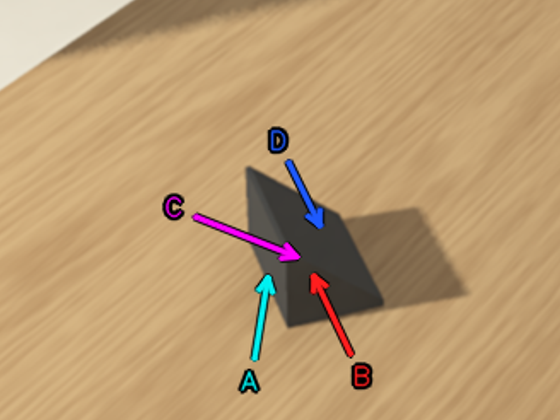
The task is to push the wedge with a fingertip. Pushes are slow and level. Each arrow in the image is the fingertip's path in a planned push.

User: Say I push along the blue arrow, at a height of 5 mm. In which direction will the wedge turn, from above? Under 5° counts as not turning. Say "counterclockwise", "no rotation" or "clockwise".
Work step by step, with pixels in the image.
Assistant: The push goes from (288, 162) to (319, 225).
In the image, it goes mostly down.
The center of mass is at (300, 250). Projected to the push's height, it's at (301, 264).
The push's line passes right of the center of mass.
Pushing down, right of the center of mass, turns it clockwise.
Answer: clockwise
